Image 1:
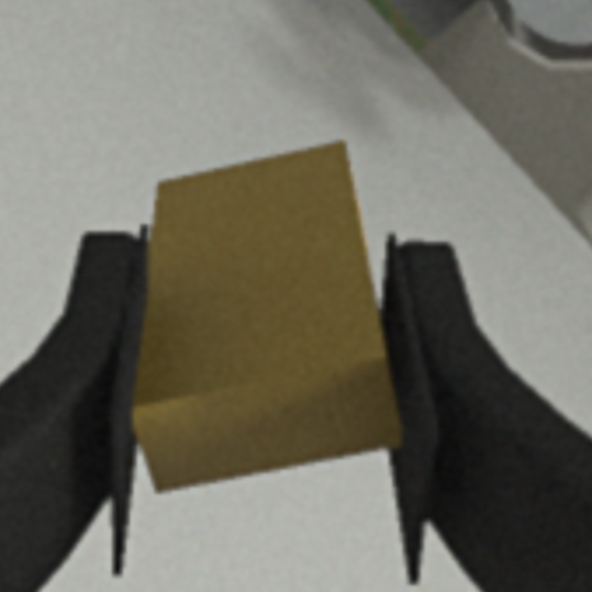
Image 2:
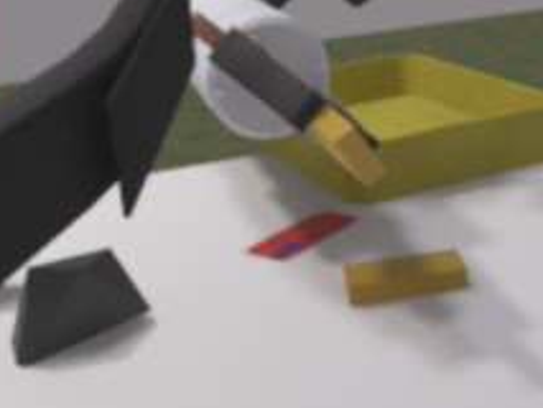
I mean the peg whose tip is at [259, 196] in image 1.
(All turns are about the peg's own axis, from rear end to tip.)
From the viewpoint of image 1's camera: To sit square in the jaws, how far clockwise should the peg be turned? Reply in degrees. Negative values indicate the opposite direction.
15
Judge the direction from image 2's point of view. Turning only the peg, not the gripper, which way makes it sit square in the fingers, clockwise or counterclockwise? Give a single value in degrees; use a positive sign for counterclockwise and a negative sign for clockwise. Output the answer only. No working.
15
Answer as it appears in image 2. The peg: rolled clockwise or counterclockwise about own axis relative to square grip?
Clockwise
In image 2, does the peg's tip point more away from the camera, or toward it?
Toward
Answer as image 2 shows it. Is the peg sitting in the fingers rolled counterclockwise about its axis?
No
